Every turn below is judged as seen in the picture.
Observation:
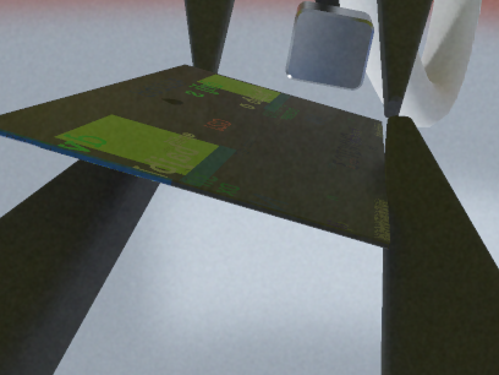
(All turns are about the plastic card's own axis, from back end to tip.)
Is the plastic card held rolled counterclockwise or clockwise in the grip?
clockwise
